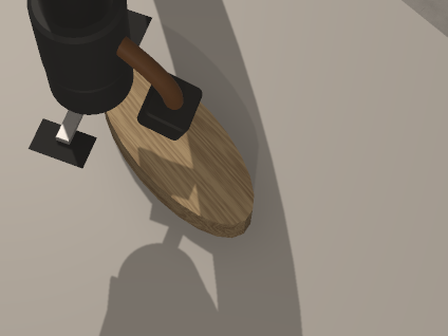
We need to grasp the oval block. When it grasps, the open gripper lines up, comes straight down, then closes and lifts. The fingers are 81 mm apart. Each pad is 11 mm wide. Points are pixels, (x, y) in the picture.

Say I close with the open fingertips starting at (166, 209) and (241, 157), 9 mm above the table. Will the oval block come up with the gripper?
Yes
